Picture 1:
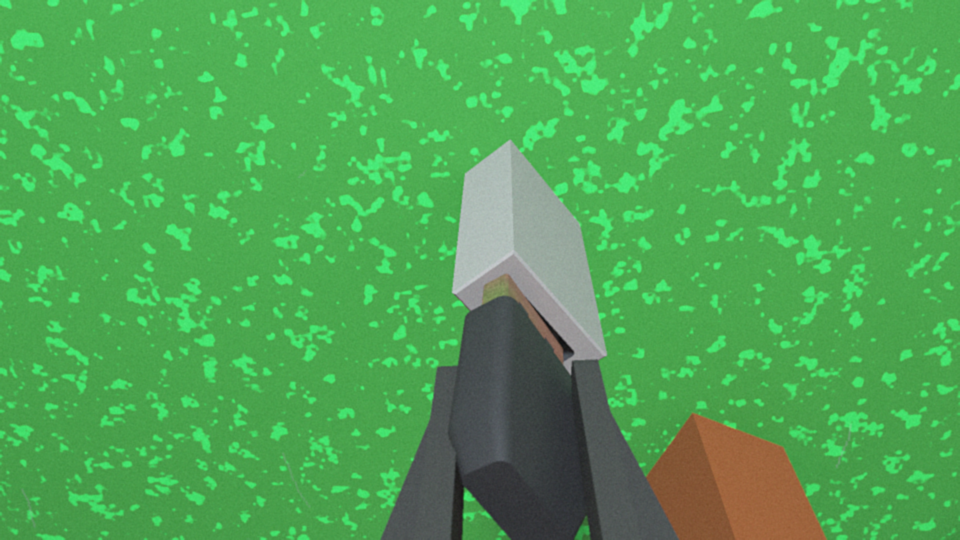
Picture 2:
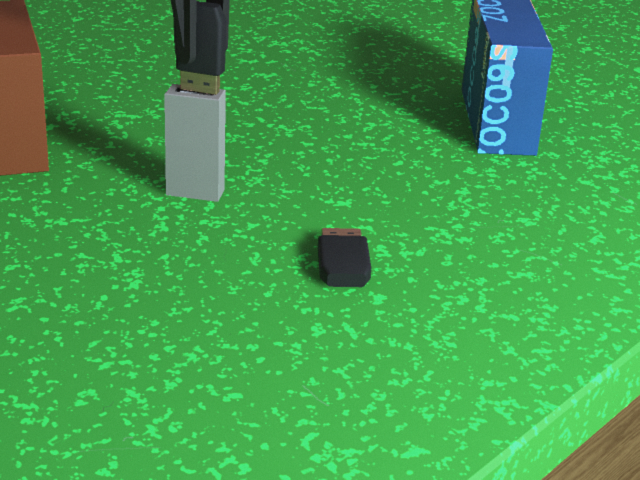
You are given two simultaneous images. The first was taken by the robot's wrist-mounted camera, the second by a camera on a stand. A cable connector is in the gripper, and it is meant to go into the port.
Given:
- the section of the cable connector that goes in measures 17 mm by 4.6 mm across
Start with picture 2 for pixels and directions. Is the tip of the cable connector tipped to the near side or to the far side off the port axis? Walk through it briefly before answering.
If it were straight, the cable connector would be seen about 67° from end-on
It's seen about 70° from end-on
Its tail end leans 70 - 67 = 3° to the far side, so its tip points to the near side
Answer: near side
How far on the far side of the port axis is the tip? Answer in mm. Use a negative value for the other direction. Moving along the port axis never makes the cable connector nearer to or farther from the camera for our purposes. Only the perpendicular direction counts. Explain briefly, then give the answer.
Picture 2: tip at (200, 90), port at (195, 91)
Picture 1: tip at (524, 318), port at (531, 325)
Let g be the gap along the axis, d the offset away from picture 2's camera, and s the offset to the right in picture 2
s ≈ 2.1 mm
In picture 2 it looks 0.4 mm out along the axis: 0.92 g + 0.39 d = 0.4
In picture 1 it looks -1.0 mm across the axis (right is positive): -0.66 d - 0.76 s = -1.0
Solving: g = 0.8 mm, d = -0.9 mm
Answer: -0.9
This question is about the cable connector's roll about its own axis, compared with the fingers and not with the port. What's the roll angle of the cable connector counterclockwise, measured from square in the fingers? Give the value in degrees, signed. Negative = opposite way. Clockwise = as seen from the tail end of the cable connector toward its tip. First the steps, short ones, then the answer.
Across its tip, its midline runs from (181, 87) to (218, 93)
Square in the fingers, that would run from (187, 85) to (212, 96)
So it's rolled about 29° counterclockwise
Answer: +29
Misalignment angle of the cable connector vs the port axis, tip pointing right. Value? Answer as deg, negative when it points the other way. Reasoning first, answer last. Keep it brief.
Tip at (200, 90)
30 mm back along its center line: (201, 24)
If it were straight, that would be at (200, 25)
The difference has a component of 1.1 px right
At about 2.35 px/mm, that's 1.1 / 2.35 = 0.5 mm
Its tail end leans asin(0.5 / 30) = 1° that way, so its tip points left
Answer: -1
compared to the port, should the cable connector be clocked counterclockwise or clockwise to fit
counterclockwise
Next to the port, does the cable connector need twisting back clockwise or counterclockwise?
counterclockwise
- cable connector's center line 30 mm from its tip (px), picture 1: (520, 454)
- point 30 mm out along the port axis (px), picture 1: (539, 457)
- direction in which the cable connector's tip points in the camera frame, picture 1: [0.07, -0.50, 0.86]
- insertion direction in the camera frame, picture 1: [0.02, -0.48, 0.88]
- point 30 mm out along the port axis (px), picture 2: (195, 26)
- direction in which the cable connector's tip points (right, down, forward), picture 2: [-0.06, 0.89, 0.45]
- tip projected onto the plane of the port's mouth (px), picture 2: (200, 92)
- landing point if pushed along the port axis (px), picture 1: (524, 315)
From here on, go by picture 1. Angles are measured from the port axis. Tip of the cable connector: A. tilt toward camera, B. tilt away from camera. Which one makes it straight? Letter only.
B
